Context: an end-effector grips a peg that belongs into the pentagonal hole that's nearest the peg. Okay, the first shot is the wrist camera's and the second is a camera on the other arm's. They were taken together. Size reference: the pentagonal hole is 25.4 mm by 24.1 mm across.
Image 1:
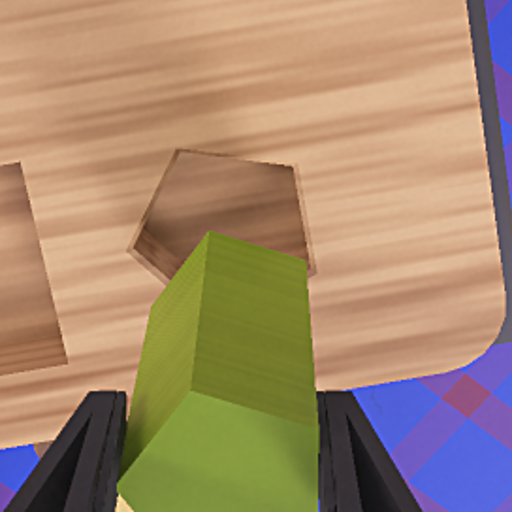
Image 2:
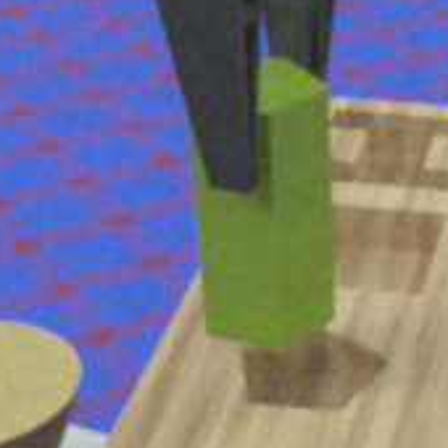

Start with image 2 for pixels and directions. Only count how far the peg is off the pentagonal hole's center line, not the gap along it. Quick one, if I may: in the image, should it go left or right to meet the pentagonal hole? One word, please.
right
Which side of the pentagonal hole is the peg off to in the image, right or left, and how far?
Left, 6 mm
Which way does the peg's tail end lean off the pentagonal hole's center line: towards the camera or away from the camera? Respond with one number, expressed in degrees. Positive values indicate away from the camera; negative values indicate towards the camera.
1
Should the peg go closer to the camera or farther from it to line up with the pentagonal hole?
Closer
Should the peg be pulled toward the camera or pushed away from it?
pulled
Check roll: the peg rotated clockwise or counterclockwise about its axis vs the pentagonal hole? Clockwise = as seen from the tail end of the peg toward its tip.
Clockwise
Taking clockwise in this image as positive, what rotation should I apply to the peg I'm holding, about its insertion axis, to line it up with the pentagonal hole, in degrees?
-10°
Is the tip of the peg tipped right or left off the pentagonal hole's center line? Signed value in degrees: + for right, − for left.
-2
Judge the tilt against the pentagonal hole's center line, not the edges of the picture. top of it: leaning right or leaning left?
right
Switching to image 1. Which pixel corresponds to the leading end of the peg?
[236, 306]
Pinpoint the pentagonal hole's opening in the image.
[226, 233]
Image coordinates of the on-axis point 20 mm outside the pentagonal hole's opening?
[227, 297]
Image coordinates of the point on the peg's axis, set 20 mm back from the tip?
[232, 381]
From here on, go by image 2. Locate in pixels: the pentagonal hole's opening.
[308, 367]
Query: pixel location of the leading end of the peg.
[267, 316]
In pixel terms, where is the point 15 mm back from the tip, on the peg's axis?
[262, 238]
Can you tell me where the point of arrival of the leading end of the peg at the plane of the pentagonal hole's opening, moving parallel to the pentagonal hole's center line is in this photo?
[271, 365]
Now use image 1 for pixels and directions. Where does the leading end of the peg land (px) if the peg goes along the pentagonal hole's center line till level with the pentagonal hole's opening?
[235, 274]
